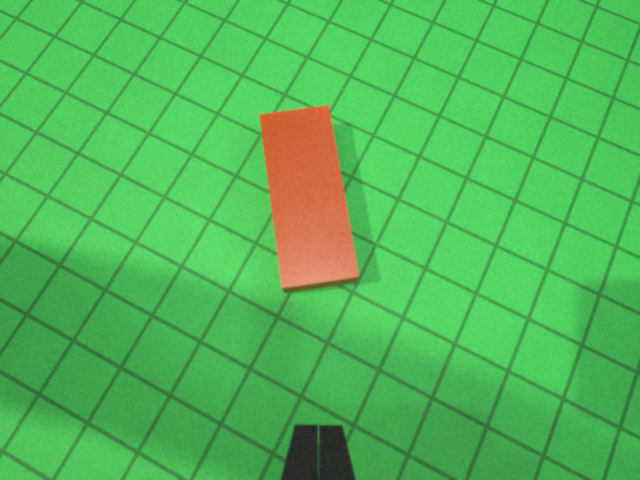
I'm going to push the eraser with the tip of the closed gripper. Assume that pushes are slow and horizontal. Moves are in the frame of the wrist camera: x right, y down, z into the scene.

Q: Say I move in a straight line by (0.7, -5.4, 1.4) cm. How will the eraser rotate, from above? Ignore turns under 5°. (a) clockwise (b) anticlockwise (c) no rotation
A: b
